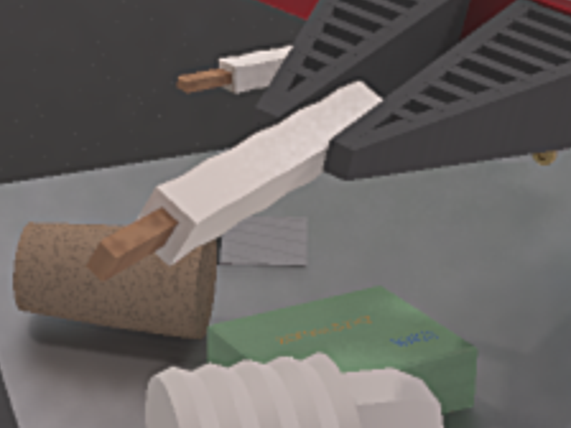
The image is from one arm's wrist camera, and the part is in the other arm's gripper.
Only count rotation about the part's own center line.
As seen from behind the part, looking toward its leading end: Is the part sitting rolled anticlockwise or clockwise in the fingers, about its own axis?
Anticlockwise
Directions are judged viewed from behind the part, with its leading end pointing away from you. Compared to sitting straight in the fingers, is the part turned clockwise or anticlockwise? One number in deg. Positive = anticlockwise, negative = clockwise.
+19
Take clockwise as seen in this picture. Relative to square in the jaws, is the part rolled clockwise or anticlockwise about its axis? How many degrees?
19° clockwise
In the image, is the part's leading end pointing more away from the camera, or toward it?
Toward
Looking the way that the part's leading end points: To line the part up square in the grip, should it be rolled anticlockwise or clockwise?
Clockwise
